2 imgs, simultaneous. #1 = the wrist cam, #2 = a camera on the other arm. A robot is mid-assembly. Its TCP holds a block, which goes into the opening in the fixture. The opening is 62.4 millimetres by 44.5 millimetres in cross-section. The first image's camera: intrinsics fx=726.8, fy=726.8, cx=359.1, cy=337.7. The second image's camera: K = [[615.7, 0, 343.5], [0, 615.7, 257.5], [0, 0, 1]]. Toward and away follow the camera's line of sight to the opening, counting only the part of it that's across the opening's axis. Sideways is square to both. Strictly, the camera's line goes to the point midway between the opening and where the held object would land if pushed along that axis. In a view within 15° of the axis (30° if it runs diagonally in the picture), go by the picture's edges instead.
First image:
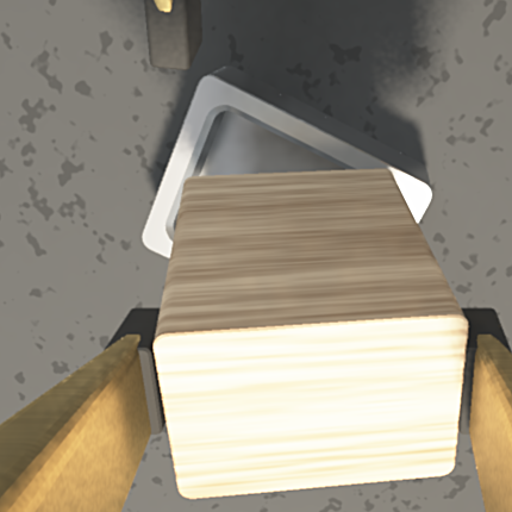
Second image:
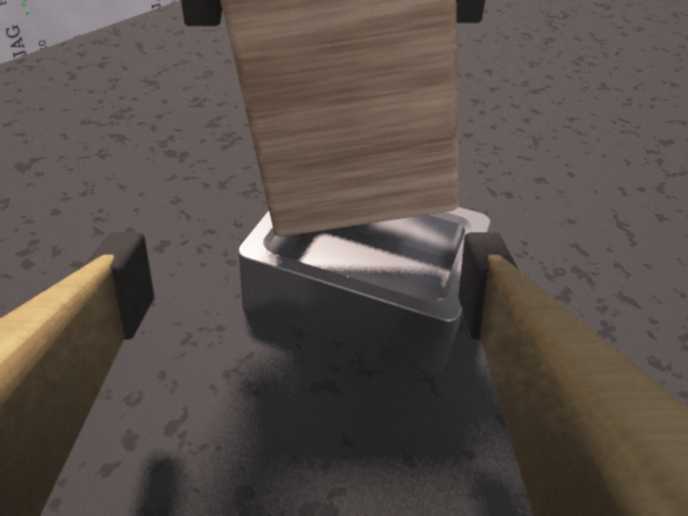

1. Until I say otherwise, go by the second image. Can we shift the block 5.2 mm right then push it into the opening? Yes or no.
No. Swing the block's rear end 11.0° right and 4.6° closer to the camera, pivoting on its leading end. Twist it 26.3° clockwise, as seen from its rear end. Then make that move, and push it straight in.
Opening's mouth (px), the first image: (283, 217)
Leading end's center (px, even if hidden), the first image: (293, 239)
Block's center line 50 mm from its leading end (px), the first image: (305, 327)
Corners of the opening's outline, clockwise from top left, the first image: (217, 106), (403, 200), (341, 315), (167, 234)
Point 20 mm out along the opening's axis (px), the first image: (274, 237)
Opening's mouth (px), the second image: (370, 233)
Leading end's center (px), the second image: (360, 191)
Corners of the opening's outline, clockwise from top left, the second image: (314, 179), (468, 221), (439, 300), (264, 246)
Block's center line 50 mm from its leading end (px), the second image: (342, 44)
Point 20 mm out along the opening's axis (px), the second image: (375, 188)
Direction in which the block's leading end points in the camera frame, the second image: [0.12, 0.80, 0.59]
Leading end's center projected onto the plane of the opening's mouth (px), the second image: (356, 231)
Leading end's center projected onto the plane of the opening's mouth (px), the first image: (299, 221)
